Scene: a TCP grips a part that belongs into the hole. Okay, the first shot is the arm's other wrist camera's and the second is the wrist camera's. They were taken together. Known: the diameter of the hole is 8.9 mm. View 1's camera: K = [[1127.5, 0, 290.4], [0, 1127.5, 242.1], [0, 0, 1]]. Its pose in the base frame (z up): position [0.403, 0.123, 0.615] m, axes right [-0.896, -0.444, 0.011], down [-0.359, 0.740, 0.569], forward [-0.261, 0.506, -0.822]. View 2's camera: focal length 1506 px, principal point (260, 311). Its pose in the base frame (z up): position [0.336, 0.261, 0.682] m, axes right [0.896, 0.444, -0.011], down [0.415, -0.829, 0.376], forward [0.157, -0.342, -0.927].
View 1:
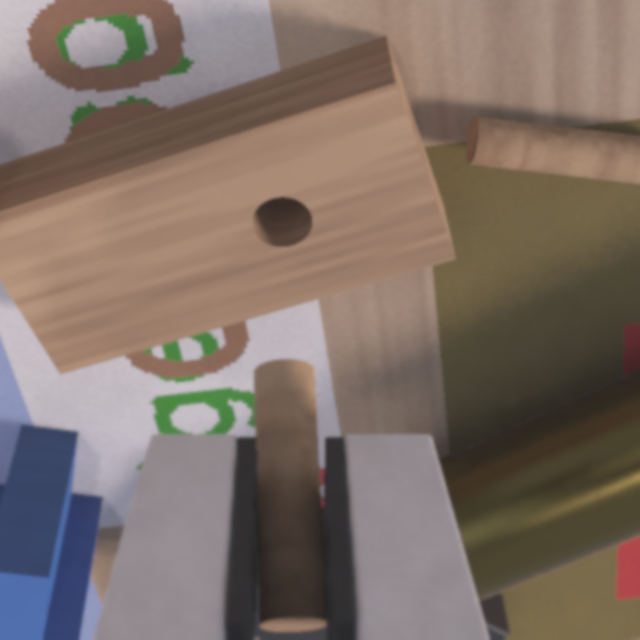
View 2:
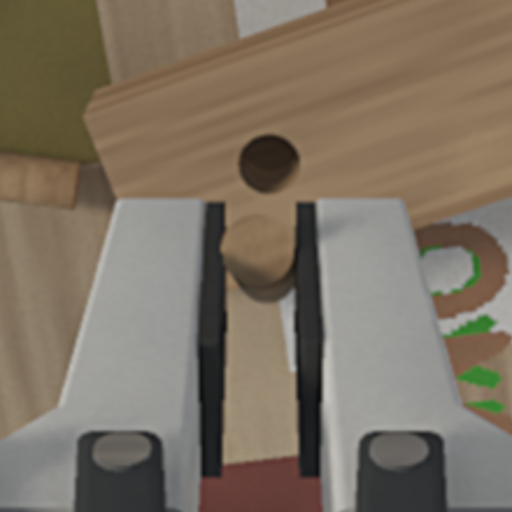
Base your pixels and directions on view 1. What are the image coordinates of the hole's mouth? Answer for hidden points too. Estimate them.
(282, 222)

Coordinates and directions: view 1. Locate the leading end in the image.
(284, 371)

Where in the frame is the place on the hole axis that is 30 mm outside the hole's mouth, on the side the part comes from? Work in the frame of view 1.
(283, 354)

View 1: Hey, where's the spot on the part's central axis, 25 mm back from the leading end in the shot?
(292, 583)

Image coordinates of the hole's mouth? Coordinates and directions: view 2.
(269, 164)

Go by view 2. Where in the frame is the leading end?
(267, 273)

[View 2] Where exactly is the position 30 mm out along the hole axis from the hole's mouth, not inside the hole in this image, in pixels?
(267, 233)

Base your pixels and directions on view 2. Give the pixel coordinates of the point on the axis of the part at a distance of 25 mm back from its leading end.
(259, 254)

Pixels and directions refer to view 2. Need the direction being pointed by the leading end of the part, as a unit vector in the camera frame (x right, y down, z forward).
[0.04, 0.06, 1.00]

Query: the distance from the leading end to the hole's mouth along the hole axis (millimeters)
36.4 mm

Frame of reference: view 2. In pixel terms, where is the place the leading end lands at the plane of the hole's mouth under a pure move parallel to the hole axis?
(269, 183)

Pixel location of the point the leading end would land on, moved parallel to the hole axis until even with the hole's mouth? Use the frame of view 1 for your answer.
(282, 206)

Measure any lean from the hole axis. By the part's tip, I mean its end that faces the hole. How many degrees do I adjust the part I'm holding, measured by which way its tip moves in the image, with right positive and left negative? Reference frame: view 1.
1.5°

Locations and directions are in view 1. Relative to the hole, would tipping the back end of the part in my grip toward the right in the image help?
No

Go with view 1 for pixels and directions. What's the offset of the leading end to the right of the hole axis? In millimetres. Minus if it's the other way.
0.0

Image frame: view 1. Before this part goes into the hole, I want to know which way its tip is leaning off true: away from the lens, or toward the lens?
Toward the lens

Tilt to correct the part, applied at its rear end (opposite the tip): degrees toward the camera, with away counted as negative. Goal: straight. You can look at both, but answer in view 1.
25.3°

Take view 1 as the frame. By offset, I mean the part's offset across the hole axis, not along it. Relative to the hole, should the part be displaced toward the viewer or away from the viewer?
Away from the viewer

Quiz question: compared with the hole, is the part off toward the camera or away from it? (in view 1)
Toward it
